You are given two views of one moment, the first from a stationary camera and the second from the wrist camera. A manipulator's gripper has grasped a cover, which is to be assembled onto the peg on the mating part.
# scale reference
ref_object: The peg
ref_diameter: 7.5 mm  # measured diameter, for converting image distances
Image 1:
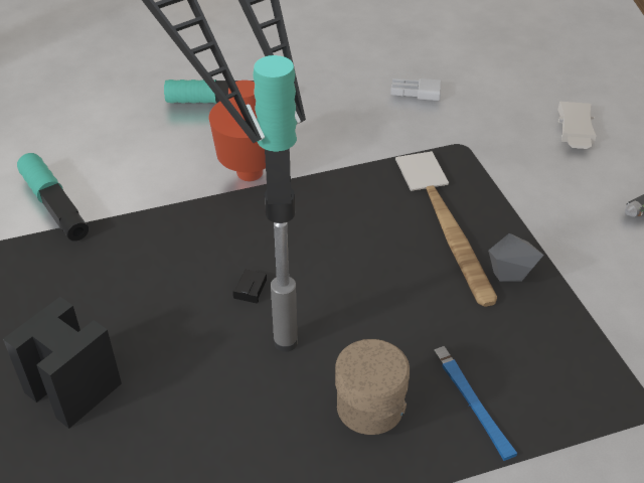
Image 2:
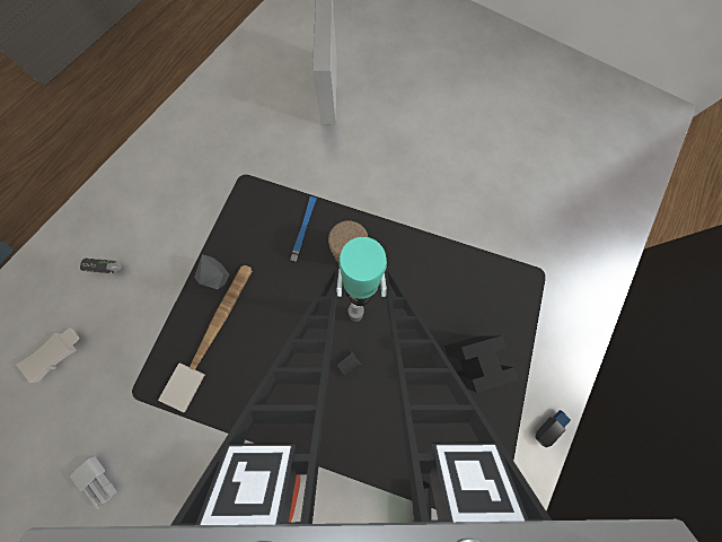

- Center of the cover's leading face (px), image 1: [280, 213]
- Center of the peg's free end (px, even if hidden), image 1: [280, 220]
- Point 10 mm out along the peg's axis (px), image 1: [279, 206]
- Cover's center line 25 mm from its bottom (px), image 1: [278, 178]
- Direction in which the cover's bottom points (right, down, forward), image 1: [0.00, 0.72, 0.70]
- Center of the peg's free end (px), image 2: [356, 303]
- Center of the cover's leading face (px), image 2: [359, 295]
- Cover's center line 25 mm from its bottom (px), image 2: [360, 289]
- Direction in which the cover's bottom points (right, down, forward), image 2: [-0.03, 0.24, 0.97]
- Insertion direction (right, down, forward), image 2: [-0.03, 0.24, 0.97]
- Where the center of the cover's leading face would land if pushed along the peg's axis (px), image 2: [359, 297]
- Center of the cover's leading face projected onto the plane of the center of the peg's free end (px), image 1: [280, 226]
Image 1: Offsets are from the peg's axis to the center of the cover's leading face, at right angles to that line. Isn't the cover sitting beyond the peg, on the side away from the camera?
No
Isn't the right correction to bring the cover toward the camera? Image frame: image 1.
No
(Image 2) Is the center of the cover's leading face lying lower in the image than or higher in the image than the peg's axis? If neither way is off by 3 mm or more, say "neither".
Higher
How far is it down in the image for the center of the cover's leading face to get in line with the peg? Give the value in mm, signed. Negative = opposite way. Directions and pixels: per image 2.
4.6
